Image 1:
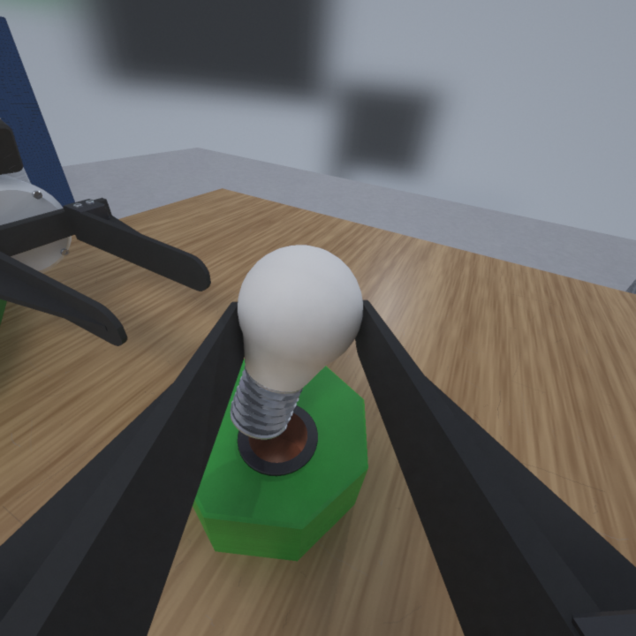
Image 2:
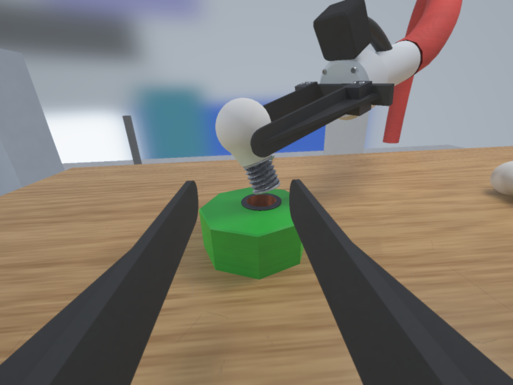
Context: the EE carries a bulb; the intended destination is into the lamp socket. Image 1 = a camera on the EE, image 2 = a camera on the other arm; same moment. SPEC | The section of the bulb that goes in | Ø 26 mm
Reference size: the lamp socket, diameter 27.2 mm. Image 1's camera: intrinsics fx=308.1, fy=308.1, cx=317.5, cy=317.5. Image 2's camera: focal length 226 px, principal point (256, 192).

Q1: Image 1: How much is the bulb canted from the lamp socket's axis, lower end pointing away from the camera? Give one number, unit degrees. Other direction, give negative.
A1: -11
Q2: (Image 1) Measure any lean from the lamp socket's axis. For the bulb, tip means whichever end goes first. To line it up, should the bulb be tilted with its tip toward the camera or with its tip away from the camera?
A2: Tilt it 11° with its tip away from the camera.
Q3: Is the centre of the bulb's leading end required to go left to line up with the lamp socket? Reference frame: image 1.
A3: no
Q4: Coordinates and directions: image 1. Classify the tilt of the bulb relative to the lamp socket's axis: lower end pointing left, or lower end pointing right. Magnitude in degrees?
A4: 18 deg left
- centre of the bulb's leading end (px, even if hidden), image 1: (258, 417)
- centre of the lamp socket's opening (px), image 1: (278, 434)
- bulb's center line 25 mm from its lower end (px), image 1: (276, 371)
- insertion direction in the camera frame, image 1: [-0.09, 0.79, 0.60]
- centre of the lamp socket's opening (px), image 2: (261, 200)
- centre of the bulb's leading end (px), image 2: (267, 188)
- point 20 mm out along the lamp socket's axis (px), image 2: (260, 179)
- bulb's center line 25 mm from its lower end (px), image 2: (256, 161)
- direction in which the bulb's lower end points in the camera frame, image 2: [0.36, 0.90, 0.23]
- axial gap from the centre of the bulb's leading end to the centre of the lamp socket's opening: 0.0139 m
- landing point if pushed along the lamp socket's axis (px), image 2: (267, 203)
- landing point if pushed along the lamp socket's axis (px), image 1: (259, 435)
